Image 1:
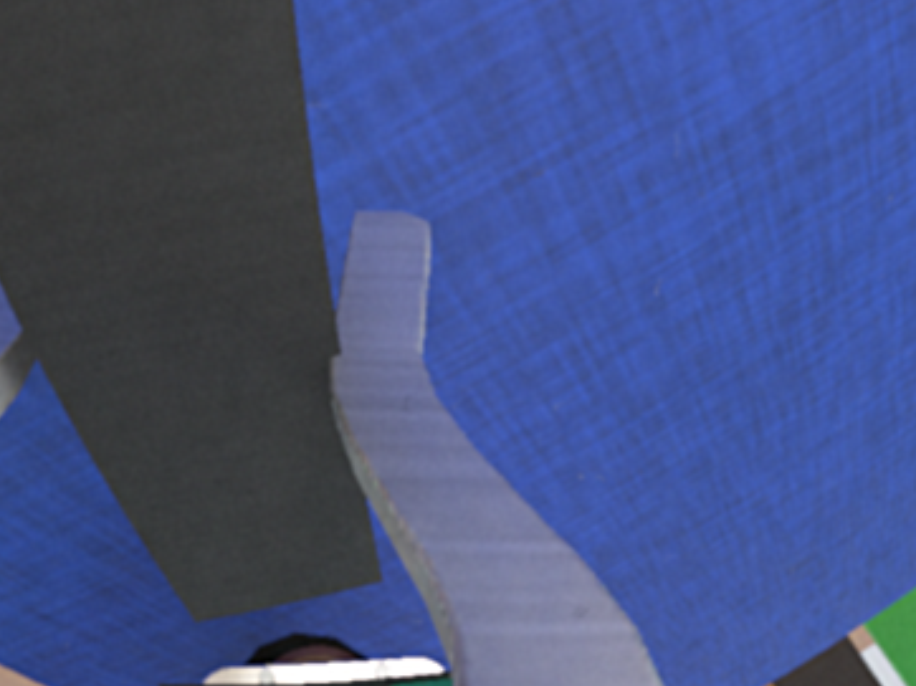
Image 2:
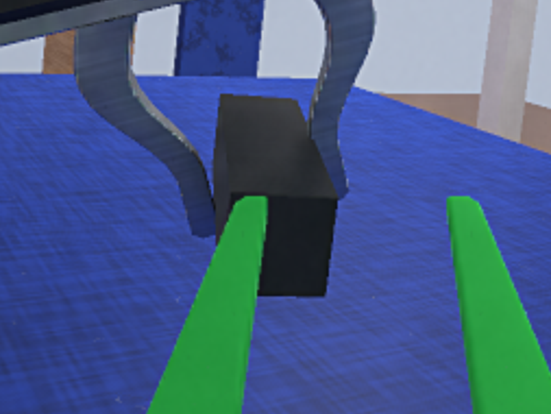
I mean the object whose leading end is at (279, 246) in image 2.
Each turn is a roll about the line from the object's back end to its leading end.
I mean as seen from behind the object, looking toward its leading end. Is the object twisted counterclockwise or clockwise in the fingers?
Counterclockwise
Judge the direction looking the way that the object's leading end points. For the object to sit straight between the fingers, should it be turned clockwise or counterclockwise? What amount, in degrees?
20 deg clockwise
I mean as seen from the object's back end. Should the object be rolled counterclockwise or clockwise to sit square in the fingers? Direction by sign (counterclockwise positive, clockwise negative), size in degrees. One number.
-20
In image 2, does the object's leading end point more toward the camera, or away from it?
Toward
